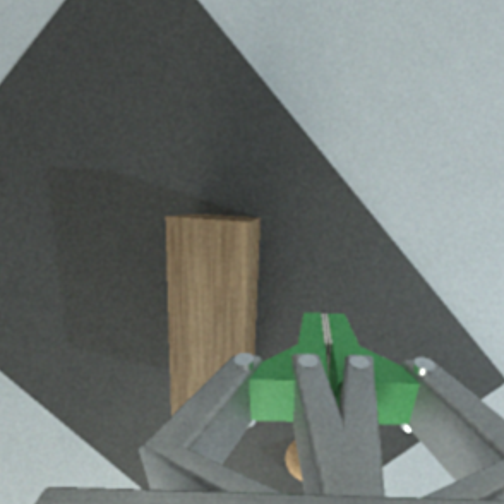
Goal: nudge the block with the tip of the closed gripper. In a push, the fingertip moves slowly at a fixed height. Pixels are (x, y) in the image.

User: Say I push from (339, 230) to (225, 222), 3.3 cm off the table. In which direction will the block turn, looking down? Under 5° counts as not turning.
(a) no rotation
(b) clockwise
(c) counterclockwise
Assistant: c
